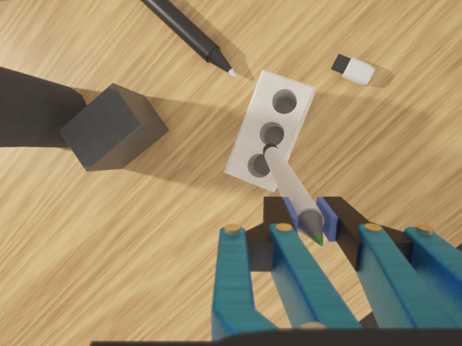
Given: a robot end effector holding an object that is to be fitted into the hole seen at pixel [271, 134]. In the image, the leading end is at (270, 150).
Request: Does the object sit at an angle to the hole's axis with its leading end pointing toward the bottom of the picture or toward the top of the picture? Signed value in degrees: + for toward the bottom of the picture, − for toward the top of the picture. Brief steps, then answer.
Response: Leading end at (270, 150)
50 mm back along its center line: (280, 170)
If it were straight, that would be at (263, 149)
The difference has a component of 21.2 px toward the bottom of the picture
At about 1.77 px/mm, that's 21.2 / 1.77 = 12.0 mm
Its tail end leans asin(12.0 / 50) = 14° that way, so its leading end points toward the top of the picture
Final answer: -14
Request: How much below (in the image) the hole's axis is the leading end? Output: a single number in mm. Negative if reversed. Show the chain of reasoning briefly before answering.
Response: Leading end at (270, 150), hole at (271, 134)
Gap along the axis ≈ 11.8 mm
Pushed straight in, it lands at (271, 150)
Its miss has a component of 16.8 px toward the bottom of the picture
Scale that way ≈ 1.32 px/mm
Offset = 16.8 / 1.32 = 12.7 mm
Final answer: 12.7
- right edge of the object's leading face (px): (276, 150)
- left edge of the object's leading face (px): (264, 150)
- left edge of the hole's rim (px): (259, 134)
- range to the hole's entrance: 23.8 cm
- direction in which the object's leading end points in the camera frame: [0.00, -0.29, 0.96]
